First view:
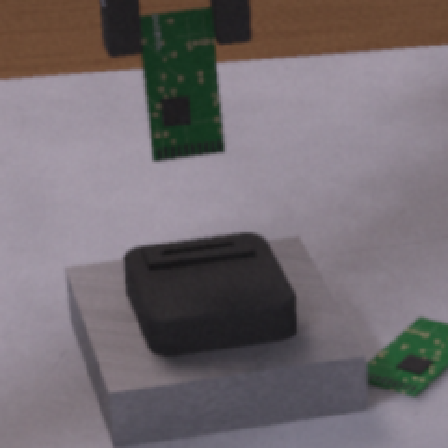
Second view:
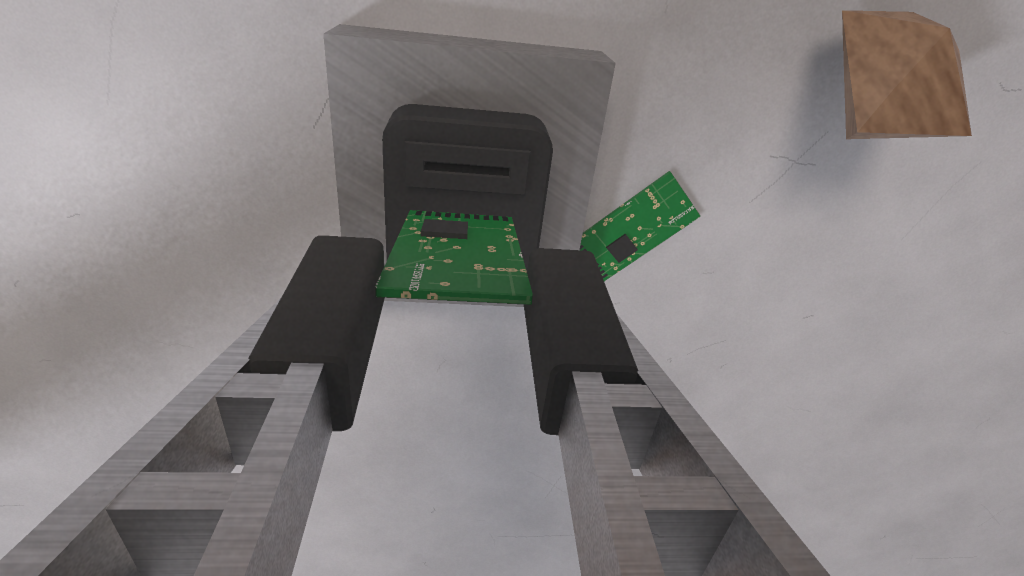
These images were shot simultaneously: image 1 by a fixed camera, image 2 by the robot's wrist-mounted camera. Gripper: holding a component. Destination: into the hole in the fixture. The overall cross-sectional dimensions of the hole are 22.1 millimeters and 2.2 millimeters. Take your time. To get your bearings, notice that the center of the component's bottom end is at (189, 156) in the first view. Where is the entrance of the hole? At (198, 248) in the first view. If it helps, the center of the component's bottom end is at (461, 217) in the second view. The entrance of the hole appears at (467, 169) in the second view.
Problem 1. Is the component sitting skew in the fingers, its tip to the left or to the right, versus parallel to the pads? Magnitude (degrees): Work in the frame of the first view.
0°
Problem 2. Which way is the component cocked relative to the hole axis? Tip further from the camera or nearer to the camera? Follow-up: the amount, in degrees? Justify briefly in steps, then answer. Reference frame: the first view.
Tip at (189, 156)
30 mm back along its center line: (178, 54)
If it were straight, that would be at (183, 60)
The difference has a component of 7.4 px further from the camera
At about 1.3 px/mm, that's 7.4 / 1.3 = 5.7 mm
Its back end leans asin(5.7 / 30) = 11° that way, so its tip points nearer to the camera
Answer: 11° nearer
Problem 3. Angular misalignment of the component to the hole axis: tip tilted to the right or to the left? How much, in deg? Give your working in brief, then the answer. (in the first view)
Tip at (189, 156)
30 mm back along its center line: (178, 54)
If it were straight, that would be at (183, 60)
The difference has a component of 4.5 px to the left
At about 3.49 px/mm, that's 4.5 / 3.49 = 1.3 mm
Its back end leans asin(1.3 / 30) = 2° that way, so its tip points to the right
Answer: 2° right
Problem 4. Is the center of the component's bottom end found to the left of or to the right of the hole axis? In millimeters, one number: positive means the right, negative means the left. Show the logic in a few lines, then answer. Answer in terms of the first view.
Tip at (189, 156), hole at (198, 248)
Gap along the axis ≈ 29.5 mm
Pushed straight in, it lands at (194, 247)
Its miss has a component of 3.7 px to the left
Scale that way ≈ 3.33 px/mm
Offset = 3.7 / 3.33 = 1.1 mm
Answer: -1.1
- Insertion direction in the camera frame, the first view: [0.02, 0.84, 0.54]
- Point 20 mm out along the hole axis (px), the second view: (466, 201)
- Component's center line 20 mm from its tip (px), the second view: (458, 245)
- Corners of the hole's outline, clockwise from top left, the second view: (424, 162), (509, 168), (508, 176), (424, 170)
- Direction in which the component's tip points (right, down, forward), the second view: [-0.08, -0.37, 0.93]
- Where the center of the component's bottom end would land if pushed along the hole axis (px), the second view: (463, 167)
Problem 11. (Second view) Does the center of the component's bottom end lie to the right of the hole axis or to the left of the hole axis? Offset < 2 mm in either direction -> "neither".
neither
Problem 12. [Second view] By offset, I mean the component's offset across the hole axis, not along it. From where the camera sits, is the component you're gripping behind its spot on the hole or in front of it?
In front
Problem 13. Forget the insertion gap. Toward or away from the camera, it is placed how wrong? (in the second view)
Too much toward the camera
